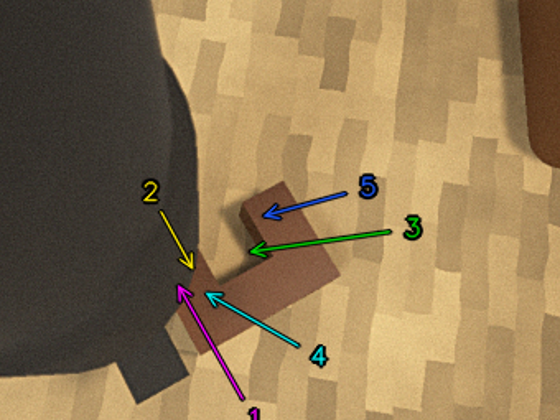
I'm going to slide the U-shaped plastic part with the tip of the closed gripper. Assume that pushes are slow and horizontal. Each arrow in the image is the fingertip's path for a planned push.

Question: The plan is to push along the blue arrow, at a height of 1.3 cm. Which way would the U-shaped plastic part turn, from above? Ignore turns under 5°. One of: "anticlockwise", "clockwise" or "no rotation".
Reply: anticlockwise
